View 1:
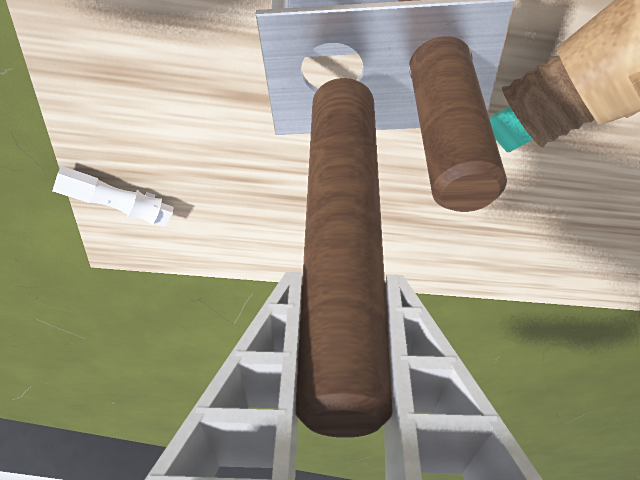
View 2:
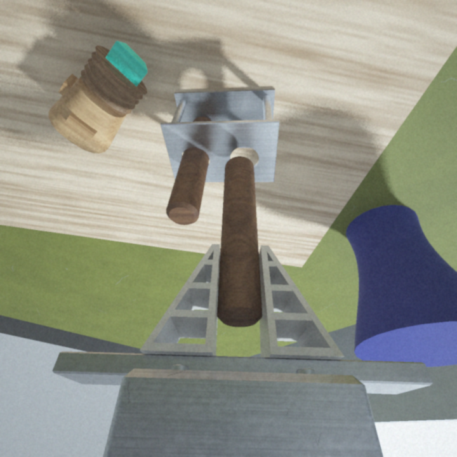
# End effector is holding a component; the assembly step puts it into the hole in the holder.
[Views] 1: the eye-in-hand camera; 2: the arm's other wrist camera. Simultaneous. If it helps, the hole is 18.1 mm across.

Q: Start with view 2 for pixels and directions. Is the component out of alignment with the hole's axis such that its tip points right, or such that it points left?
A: left
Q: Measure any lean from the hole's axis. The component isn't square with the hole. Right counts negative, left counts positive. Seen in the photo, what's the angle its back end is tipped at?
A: -2°
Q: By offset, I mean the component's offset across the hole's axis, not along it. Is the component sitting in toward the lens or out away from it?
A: in
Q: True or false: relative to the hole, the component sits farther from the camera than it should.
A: False
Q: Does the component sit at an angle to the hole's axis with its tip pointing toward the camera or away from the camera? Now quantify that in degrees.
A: toward, 2°
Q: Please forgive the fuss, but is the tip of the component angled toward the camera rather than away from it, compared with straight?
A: Yes
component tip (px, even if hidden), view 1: [343, 100]
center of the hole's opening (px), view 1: [332, 70]
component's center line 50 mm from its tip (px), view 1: [343, 237]
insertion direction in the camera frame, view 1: [-0.01, -0.80, 0.60]
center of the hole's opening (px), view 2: [244, 159]
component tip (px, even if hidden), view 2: [239, 166]
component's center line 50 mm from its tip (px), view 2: [239, 232]
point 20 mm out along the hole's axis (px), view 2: [243, 179]
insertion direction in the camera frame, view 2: [0.06, -0.76, 0.65]
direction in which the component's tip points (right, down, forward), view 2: [0.03, -0.78, 0.63]
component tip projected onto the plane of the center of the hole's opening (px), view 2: [239, 156]
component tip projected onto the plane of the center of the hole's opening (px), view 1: [342, 76]
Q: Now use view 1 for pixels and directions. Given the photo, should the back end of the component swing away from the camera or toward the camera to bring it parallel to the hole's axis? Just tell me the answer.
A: away
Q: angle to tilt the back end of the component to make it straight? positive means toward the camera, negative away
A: -2°
